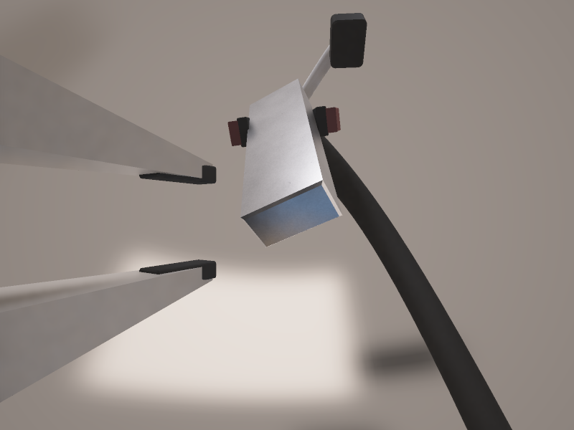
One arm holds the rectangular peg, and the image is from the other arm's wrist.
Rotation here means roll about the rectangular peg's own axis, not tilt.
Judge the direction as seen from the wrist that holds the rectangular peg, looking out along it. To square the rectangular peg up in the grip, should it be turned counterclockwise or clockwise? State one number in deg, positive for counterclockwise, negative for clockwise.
+20.7
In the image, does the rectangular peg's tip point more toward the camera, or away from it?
toward
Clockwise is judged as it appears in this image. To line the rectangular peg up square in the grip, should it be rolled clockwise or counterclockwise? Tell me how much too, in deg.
20.7 degrees clockwise
